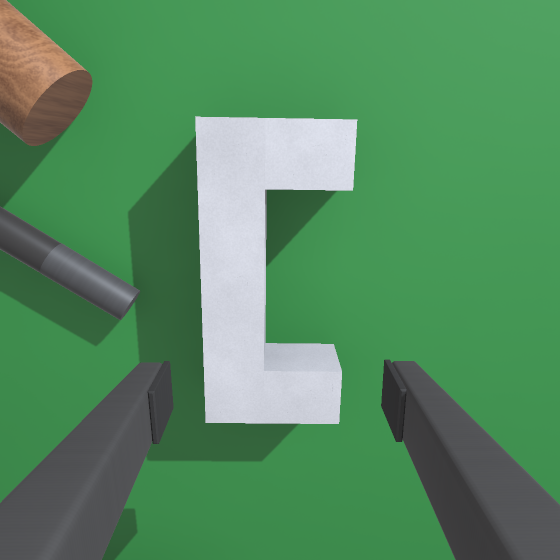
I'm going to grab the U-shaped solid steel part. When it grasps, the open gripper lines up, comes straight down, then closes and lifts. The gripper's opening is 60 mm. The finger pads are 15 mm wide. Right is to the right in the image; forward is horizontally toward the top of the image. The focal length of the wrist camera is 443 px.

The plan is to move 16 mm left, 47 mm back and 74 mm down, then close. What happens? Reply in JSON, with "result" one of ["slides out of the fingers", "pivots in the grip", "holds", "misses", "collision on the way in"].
{"result": "collision on the way in"}
